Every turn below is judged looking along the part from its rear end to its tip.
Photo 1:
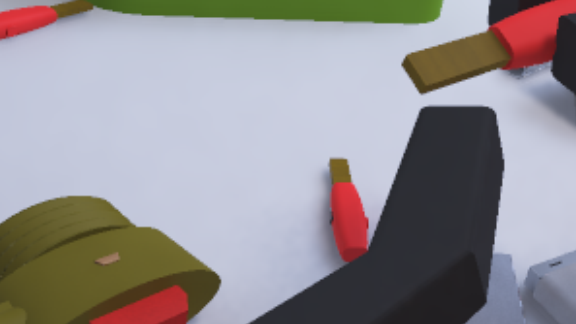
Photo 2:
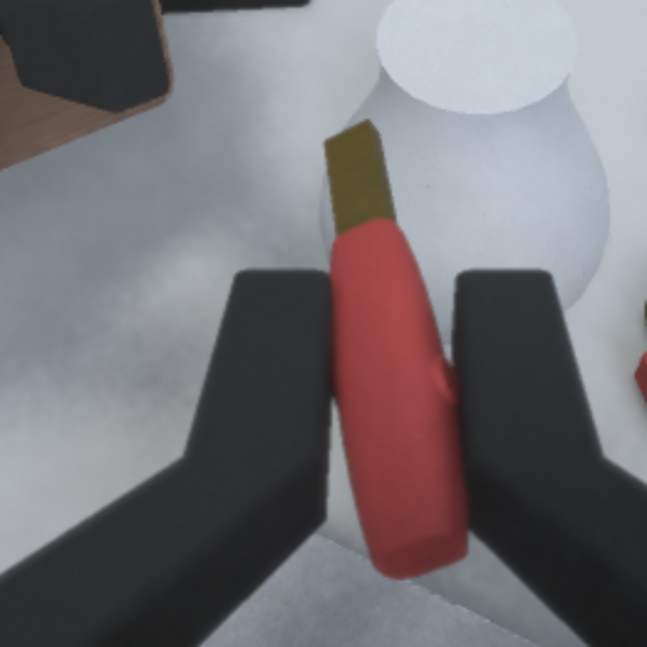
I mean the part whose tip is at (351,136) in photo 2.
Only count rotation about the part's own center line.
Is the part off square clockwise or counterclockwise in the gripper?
counterclockwise

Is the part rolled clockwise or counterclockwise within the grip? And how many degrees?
counterclockwise, 28°
